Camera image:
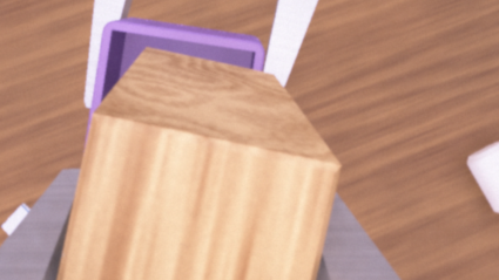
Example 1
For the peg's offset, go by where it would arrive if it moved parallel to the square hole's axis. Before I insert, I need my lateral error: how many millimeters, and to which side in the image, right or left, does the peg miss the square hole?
5 mm, right

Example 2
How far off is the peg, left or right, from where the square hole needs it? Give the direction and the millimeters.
5 mm right

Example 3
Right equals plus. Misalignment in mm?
5 mm

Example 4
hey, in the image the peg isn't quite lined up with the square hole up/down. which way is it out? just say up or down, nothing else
down

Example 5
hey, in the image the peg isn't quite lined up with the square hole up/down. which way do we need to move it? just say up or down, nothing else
up

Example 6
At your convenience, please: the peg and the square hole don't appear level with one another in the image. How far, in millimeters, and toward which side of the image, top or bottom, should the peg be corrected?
Toward the top, 2 mm

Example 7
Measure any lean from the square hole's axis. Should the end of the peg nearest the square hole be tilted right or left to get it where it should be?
right

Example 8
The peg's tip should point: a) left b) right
b

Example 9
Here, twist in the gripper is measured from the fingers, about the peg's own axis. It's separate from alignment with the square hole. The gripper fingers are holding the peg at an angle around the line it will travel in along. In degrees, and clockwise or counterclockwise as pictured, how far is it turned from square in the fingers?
12 degrees, clockwise

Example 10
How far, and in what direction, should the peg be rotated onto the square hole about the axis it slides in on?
4 degrees counterclockwise

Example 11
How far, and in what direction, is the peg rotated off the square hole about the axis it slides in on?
4 degrees clockwise

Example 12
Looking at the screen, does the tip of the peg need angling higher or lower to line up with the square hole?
Lower
